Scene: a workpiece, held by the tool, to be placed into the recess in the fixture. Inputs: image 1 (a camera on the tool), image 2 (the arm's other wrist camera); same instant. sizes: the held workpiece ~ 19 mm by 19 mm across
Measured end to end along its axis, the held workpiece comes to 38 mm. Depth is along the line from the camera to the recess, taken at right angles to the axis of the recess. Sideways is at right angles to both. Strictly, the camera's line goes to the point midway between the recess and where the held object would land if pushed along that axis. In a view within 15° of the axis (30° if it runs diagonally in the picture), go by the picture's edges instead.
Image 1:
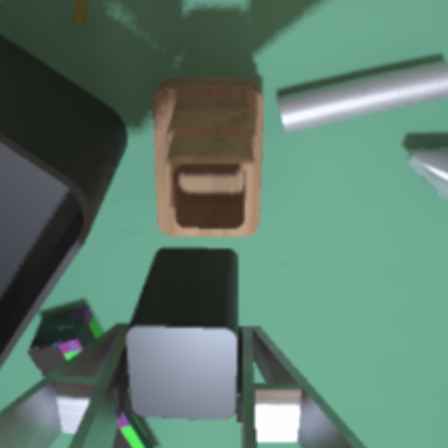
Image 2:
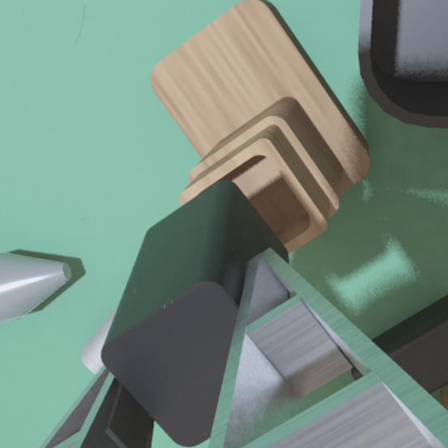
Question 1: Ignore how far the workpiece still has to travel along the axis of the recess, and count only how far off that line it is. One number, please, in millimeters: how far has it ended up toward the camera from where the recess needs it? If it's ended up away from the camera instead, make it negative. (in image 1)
-4.3 mm

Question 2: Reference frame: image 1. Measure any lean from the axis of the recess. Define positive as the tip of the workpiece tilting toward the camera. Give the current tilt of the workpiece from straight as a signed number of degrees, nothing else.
-9

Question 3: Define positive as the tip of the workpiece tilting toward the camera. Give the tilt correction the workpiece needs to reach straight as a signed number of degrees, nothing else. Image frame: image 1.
9
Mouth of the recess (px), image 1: (210, 197)
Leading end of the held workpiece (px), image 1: (196, 286)
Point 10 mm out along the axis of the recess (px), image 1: (209, 212)
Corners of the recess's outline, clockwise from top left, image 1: (173, 163), (246, 164), (244, 229), (175, 228)
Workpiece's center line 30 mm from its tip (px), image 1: (185, 352)
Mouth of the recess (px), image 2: (252, 211)
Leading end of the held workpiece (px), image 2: (217, 246)
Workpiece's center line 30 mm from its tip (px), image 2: (202, 337)
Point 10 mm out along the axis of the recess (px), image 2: (245, 224)
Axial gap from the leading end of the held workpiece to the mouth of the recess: 40.2 mm
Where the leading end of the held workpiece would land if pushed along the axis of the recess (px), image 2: (249, 191)
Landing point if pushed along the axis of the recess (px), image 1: (202, 210)

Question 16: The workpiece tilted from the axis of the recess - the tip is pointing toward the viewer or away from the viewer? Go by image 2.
Toward

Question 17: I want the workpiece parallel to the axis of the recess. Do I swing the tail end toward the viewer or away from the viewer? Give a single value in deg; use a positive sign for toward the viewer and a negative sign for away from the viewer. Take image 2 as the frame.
3

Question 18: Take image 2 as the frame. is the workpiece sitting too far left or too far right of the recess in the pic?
too far left
